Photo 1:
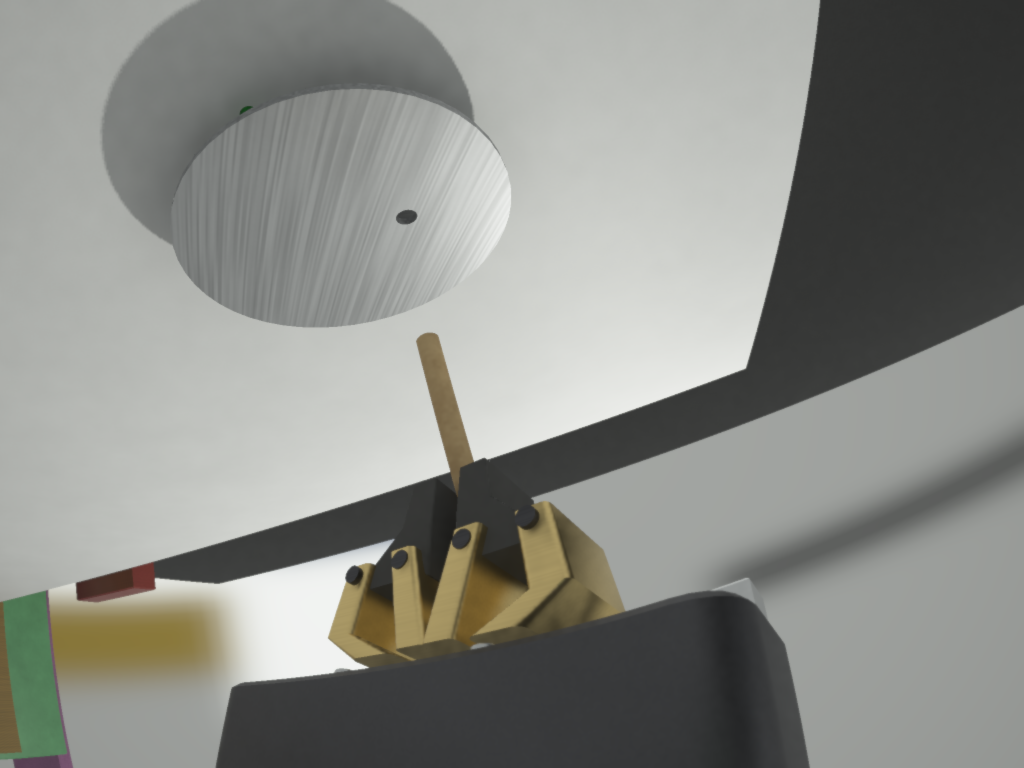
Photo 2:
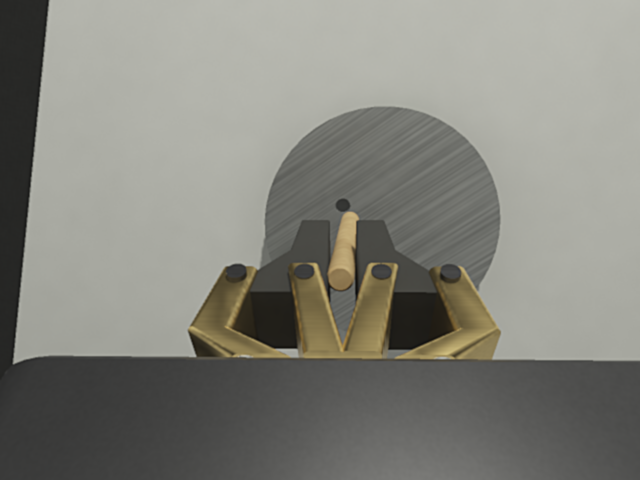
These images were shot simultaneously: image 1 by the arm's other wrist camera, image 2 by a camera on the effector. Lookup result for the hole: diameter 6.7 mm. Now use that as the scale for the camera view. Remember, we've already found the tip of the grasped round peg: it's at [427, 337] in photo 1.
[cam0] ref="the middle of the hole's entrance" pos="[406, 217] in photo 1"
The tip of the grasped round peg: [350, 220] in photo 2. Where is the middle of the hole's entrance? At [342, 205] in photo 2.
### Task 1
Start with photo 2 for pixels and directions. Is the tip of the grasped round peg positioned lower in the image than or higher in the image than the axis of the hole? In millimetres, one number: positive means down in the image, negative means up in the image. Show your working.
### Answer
Tip at [350, 220], hole at [342, 205]
Gap along the axis ≈ 41.9 mm
Pushed straight in, it lands at [348, 201]
Its miss has a component of 4.3 px up in the image
Scale that way ≈ 2.19 px/mm
Offset = 4.3 / 2.19 = 2.0 mm
Answer: -2.0

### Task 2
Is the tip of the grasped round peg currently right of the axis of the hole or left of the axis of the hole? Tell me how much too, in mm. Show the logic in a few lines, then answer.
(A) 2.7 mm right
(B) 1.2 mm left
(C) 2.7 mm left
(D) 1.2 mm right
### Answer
Tip at [350, 220], hole at [342, 205]
Gap along the axis ≈ 41.9 mm
Pushed straight in, it lands at [348, 201]
Its miss has a component of 6.0 px right
Scale that way ≈ 2.21 px/mm
Offset = 6.0 / 2.21 = 2.7 mm
Answer: A

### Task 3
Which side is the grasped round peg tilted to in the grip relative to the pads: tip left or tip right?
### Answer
right
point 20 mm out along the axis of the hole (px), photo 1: [416, 267]
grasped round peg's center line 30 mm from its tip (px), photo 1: [453, 437]
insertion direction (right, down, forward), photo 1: [-0.25, -0.88, 0.39]
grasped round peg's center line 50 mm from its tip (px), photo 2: [343, 257]
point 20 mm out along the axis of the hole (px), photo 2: [342, 214]
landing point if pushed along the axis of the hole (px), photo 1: [404, 224]
